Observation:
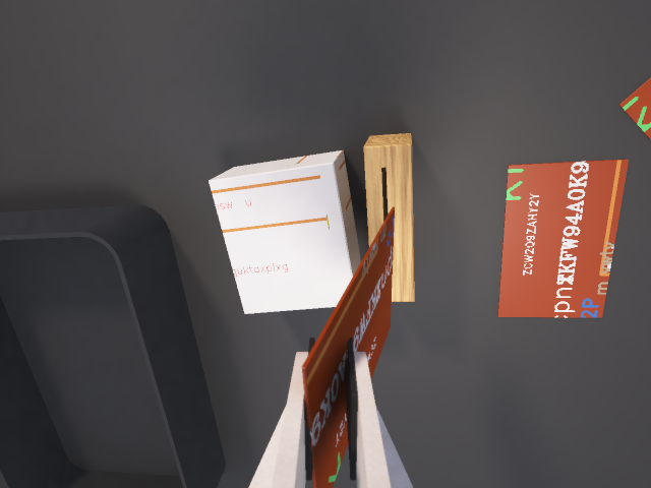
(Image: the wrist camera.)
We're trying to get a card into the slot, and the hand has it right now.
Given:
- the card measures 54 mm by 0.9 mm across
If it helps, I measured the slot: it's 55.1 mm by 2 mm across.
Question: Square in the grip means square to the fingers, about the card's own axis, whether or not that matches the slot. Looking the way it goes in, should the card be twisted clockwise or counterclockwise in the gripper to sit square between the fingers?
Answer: It should be twisted clockwise in the gripper.

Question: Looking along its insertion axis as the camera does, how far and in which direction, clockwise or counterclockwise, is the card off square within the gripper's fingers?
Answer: It's 2° counterclockwise off square in the fingers.

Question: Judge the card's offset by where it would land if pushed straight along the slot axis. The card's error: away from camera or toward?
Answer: Away from the camera.

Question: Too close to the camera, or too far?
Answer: Too far.

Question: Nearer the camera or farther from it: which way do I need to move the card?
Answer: Nearer the camera.

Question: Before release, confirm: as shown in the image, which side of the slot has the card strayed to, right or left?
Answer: Right

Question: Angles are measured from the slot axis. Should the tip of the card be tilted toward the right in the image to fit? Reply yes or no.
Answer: no

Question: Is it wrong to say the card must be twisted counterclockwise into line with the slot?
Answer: No

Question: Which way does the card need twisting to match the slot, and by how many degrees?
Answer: Counterclockwise, 4°

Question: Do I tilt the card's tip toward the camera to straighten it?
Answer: No.

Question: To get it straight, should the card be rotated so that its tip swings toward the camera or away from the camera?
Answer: Away from the camera
